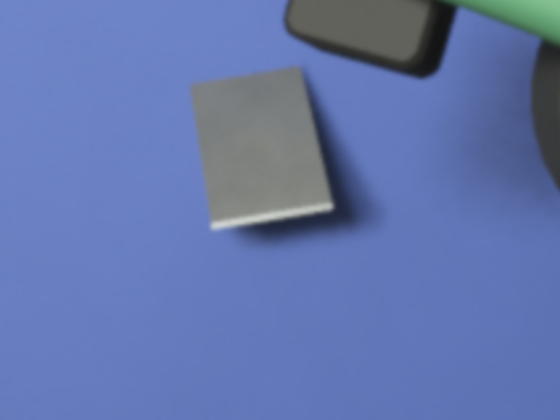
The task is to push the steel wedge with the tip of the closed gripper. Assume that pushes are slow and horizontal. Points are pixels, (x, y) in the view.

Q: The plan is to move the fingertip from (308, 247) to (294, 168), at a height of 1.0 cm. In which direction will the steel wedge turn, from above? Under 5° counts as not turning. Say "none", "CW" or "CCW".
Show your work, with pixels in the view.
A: In the view, it goes mostly up.
The center of mass is at (260, 161).
The push's line passes right of the center of mass.
Pushing up, right of the center of mass, turns it counterclockwise.
Answer: CCW
